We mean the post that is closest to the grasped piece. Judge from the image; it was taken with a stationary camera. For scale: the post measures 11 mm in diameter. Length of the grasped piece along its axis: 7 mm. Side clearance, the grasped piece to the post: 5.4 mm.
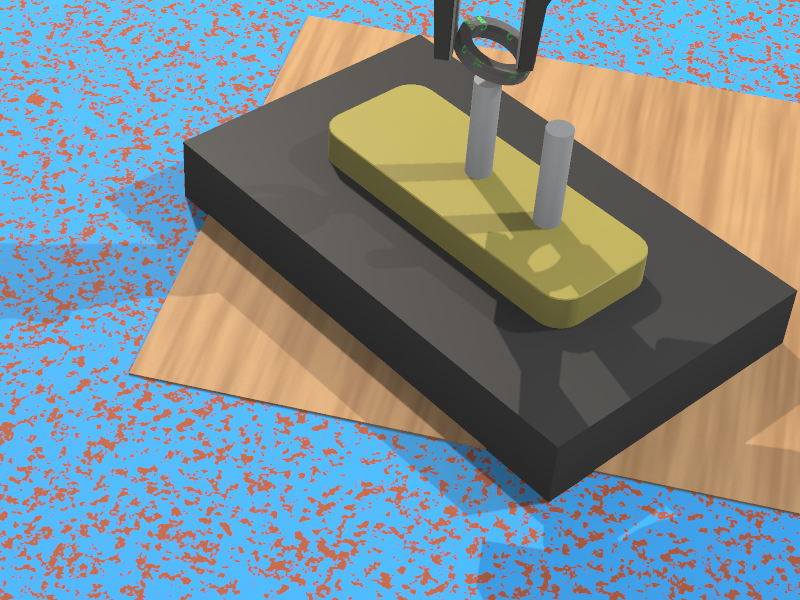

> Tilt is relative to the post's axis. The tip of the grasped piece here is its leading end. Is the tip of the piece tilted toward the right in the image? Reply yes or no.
no
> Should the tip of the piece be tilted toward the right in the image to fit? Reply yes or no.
yes
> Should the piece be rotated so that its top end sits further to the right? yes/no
no
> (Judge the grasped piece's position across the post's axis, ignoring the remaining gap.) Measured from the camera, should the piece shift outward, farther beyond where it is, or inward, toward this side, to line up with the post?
Outward
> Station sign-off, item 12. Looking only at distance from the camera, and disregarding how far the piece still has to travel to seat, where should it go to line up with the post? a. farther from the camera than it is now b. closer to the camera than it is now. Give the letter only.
a
